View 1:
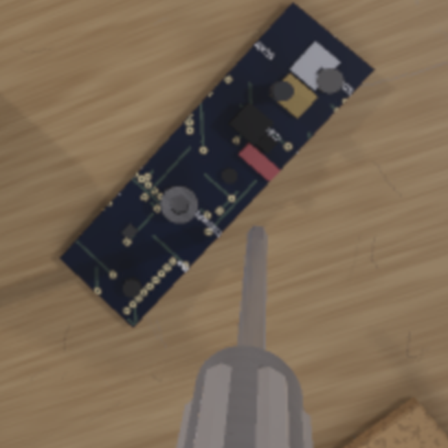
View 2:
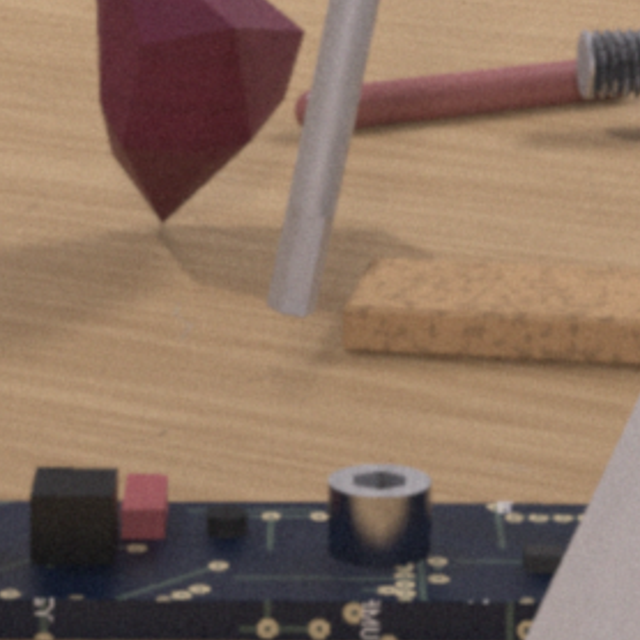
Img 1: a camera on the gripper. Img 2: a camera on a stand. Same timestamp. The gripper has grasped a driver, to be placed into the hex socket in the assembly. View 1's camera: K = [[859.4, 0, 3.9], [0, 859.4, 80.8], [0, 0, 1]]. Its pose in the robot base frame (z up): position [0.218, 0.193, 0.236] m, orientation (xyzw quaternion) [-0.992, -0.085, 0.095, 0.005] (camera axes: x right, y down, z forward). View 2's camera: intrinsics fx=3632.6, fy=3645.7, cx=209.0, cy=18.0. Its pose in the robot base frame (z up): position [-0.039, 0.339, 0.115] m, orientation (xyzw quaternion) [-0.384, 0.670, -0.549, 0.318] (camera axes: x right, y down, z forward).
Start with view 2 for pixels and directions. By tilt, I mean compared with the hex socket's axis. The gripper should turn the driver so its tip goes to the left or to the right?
So the tip goes to the right.
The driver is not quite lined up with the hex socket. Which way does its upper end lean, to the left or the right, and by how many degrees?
To the right, 11°
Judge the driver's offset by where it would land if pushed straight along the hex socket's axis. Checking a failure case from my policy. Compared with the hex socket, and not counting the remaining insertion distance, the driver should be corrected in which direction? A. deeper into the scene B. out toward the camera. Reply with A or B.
B
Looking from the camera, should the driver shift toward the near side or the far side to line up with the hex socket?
Near side
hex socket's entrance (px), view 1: (179, 204)
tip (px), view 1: (257, 233)
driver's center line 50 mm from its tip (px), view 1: (252, 315)
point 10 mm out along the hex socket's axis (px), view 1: (179, 209)
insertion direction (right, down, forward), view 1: [0.19, 0.03, 0.98]
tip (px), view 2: (290, 311)
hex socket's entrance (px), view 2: (379, 480)
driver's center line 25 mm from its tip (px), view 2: (342, 55)
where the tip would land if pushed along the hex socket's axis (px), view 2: (290, 422)
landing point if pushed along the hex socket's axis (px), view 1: (253, 227)
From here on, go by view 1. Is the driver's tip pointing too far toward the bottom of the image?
No
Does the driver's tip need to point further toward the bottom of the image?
Yes
